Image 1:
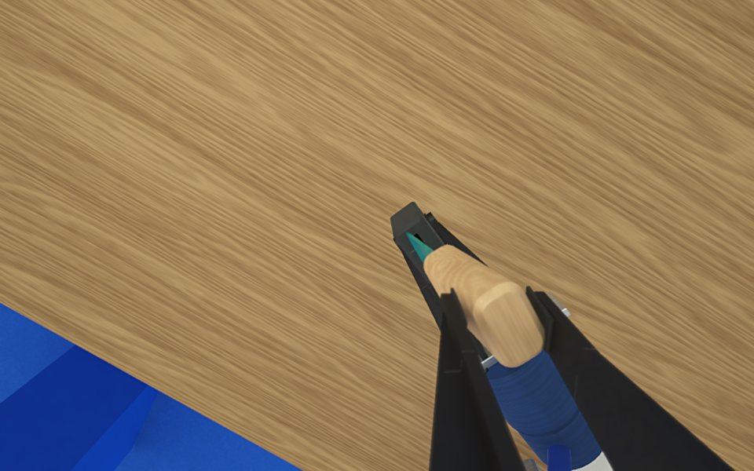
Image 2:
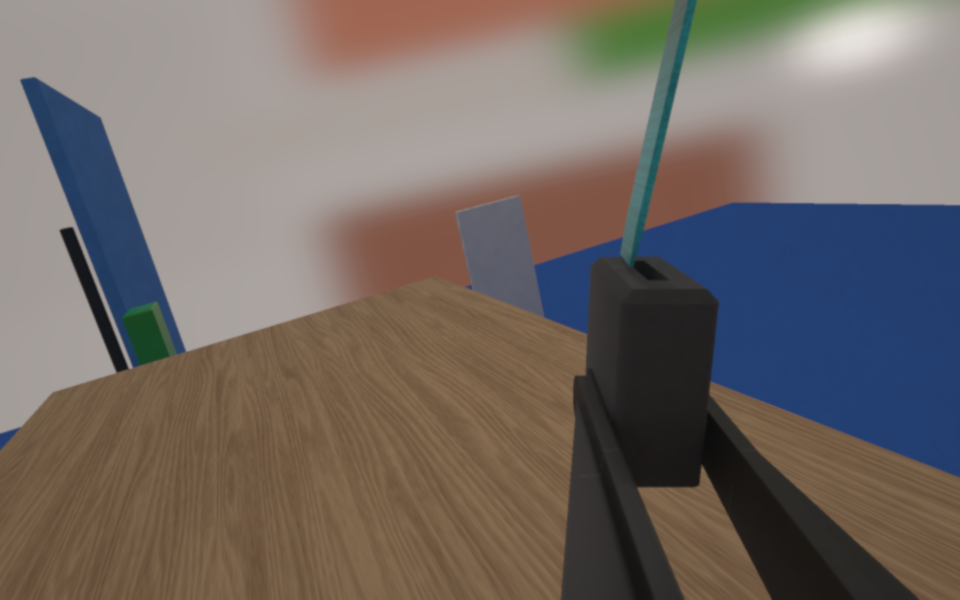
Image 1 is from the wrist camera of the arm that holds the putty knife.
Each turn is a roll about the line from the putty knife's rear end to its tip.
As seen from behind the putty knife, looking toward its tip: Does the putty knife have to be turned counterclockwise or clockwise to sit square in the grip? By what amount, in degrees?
29.3 degrees clockwise

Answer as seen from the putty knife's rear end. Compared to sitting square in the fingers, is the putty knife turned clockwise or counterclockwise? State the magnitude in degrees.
29.3 degrees counterclockwise

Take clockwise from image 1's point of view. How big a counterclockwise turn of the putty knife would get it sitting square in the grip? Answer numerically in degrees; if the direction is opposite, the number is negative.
-29.3

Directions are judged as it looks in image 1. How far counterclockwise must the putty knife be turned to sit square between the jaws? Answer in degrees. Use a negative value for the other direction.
-29.3
